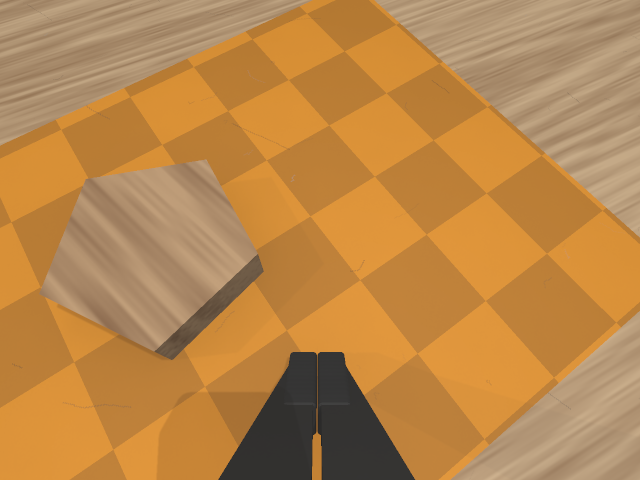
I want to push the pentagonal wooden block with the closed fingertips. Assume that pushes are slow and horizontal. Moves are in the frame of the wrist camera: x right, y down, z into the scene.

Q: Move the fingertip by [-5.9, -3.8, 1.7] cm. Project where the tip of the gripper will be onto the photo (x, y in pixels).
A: [170, 258]

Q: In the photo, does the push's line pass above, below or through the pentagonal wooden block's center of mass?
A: Through it

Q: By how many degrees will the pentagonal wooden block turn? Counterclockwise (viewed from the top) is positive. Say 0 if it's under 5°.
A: 0

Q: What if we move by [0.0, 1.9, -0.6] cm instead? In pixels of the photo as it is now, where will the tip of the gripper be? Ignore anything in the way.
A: [317, 424]
